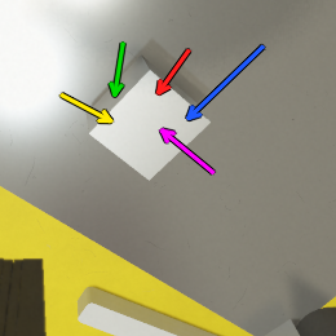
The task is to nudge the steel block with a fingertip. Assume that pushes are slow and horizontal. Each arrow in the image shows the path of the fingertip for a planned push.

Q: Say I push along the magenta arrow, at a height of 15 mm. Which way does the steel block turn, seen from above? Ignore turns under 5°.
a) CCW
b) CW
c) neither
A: c
